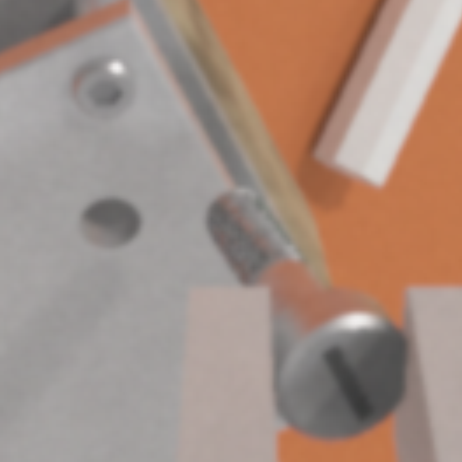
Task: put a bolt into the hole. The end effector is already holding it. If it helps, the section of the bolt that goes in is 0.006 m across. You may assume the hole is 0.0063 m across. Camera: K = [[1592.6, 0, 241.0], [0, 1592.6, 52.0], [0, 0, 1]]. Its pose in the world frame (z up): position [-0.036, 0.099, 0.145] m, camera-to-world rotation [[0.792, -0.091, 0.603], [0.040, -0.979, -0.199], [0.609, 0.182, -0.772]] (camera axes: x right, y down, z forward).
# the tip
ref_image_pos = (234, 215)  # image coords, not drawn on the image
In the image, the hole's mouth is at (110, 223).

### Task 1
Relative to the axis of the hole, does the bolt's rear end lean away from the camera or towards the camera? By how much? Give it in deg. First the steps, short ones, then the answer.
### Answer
Tip at (234, 215)
20 mm back along its center line: (308, 324)
If it were straight, that would be at (262, 356)
The difference has a component of 21.2 px towards the camera
At about 9.31 px/mm, that's 21.2 / 9.31 = 2.3 mm
Its rear end leans asin(2.3 / 20) = 7° that way, so its tip points away from the camera
Final answer: 7° towards

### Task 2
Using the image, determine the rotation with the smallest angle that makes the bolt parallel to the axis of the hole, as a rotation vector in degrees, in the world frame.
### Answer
[9, -10, 1]

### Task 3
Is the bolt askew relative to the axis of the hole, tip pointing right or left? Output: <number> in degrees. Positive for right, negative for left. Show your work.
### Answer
Tip at (234, 215)
20 mm back along its center line: (308, 324)
If it were straight, that would be at (262, 356)
The difference has a component of 49.6 px right
At about 12.08 px/mm, that's 49.6 / 12.08 = 4.1 mm
Its rear end leans asin(4.1 / 20) = 12° that way, so its tip points left
Final answer: -12

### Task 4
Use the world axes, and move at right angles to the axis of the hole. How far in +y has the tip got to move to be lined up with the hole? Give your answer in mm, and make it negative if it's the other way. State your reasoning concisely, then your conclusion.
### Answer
Move right ≈ -12.0 mm, along [0.83, 0.16, 0.53]
Move away from the camera ≈ 6.8 mm, along [0.30, -0.94, -0.18]
y: -12.0 × 0.16 + 6.8 × -0.94 = -8.3 mm
Final answer: -8.3

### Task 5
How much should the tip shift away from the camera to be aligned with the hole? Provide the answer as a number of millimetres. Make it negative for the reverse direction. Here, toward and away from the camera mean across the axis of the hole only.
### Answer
6.8

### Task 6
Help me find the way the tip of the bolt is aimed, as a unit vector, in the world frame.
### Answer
[0.32, 0.16, -0.93]

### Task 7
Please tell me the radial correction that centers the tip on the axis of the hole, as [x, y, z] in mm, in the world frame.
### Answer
[-8.0, -8.3, -7.7]

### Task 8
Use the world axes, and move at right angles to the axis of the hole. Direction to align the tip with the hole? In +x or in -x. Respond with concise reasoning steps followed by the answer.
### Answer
Move right ≈ -12.0 mm, along [0.83, 0.16, 0.53]
Move away from the camera ≈ 6.8 mm, along [0.30, -0.94, -0.18]
x: -12.0 × 0.83 + 6.8 × 0.3 = -7.9 mm
Final answer: -x
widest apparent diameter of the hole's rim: 62 px
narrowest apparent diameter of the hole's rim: 50 px
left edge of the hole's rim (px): (79, 227)
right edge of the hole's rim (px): (141, 219)
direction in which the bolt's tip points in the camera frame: [-0.31, -0.36, 0.88]
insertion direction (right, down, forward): [-0.12, -0.50, 0.86]
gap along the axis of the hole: 10.8 mm
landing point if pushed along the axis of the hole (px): (221, 151)
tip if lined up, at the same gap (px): (115, 290)
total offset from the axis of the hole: 13.8 mm
